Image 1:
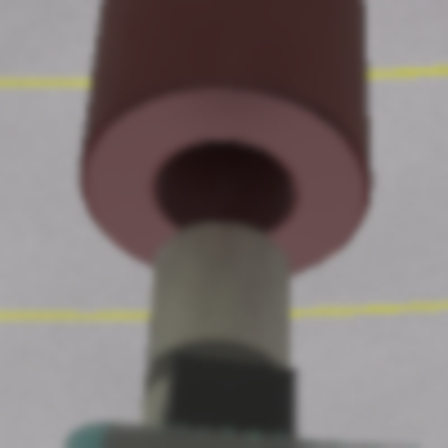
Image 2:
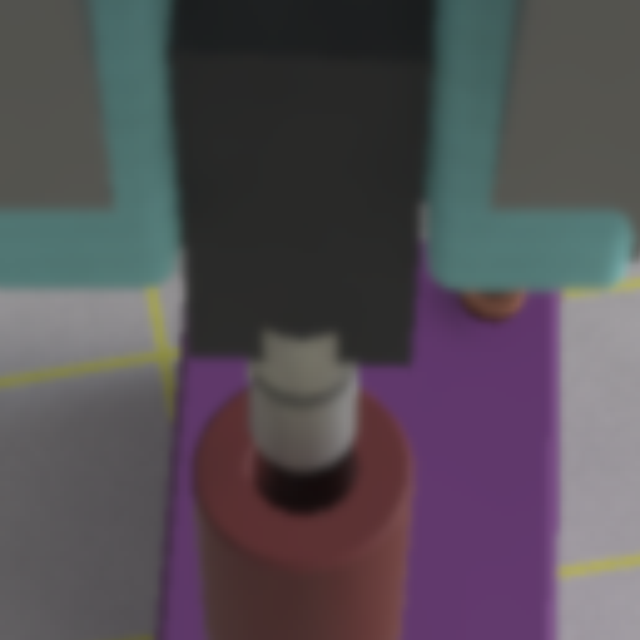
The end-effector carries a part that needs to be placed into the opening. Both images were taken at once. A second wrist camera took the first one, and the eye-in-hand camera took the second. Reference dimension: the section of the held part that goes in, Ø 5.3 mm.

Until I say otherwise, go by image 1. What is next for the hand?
It's lined up and straight, so guide it straight in.
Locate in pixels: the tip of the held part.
(222, 268)
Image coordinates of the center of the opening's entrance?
(225, 191)
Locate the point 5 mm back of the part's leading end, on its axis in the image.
(218, 356)
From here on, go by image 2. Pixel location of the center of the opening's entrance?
(302, 467)
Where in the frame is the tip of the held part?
(302, 425)
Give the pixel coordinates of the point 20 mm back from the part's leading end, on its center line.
(302, 214)
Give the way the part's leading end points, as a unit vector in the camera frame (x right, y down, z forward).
[0.00, 0.32, 0.95]
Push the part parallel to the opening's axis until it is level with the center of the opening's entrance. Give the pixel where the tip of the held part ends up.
(302, 466)
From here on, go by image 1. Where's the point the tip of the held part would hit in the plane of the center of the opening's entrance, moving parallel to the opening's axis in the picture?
(225, 191)
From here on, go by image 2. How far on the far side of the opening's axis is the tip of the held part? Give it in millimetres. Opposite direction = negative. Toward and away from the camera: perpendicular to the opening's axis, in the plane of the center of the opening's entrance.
0.0
